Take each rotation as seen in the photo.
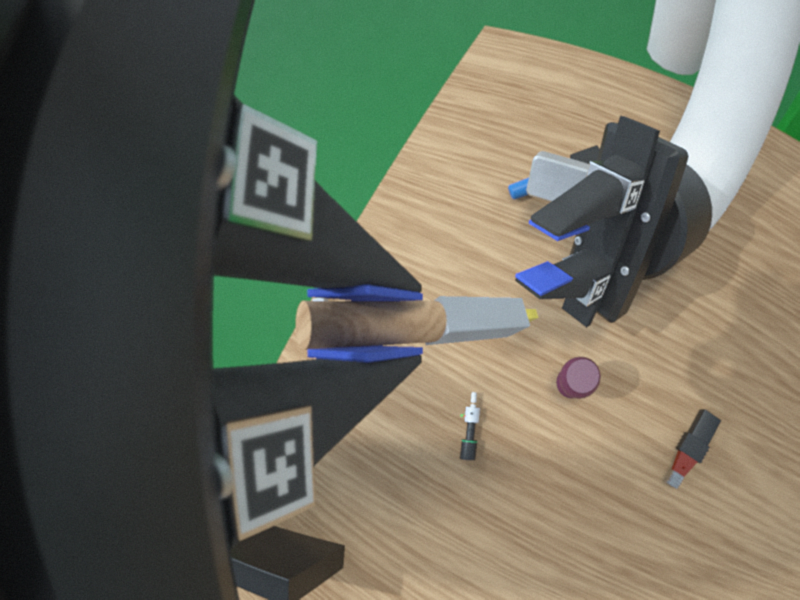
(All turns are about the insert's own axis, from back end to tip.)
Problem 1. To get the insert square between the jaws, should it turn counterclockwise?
no
